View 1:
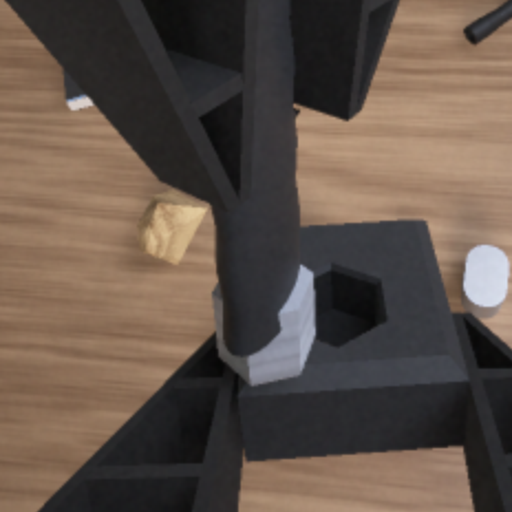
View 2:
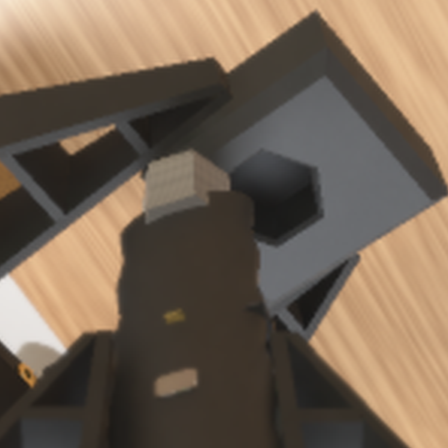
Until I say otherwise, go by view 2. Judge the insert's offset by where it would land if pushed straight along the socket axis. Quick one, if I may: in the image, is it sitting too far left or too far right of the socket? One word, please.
left
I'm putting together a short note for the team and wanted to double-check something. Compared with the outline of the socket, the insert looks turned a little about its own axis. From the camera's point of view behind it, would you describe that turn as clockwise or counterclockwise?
Clockwise
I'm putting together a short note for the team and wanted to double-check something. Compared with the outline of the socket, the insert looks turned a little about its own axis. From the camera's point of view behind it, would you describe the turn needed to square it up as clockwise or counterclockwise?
Counterclockwise
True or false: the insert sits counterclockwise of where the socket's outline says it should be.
False.
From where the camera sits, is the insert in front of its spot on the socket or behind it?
in front
